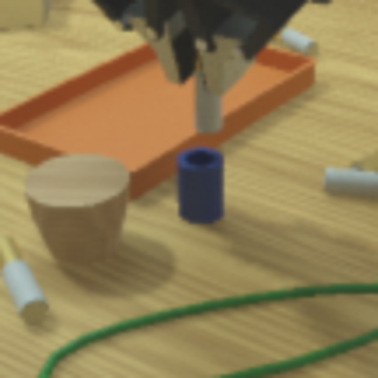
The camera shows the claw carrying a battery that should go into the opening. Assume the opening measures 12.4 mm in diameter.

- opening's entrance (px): [200, 158]
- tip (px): [207, 127]
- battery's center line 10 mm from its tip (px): [207, 104]
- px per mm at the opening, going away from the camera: 1.2
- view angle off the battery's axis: 64°
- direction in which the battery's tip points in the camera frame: [-0.02, 0.81, 0.59]
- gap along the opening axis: 11.0 mm
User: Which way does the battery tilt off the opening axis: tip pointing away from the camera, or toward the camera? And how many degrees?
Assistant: Can't tell exactly from this view: somewhere between 27° toward and 8° away. I'd look again from closer, or from another side.
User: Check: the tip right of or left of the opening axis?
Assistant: right
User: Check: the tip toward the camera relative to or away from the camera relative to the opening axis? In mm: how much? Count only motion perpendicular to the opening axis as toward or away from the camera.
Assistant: Unclear from this view: probably between 3.0 mm toward and 10.0 mm away. I'd look again from closer, or from another side.
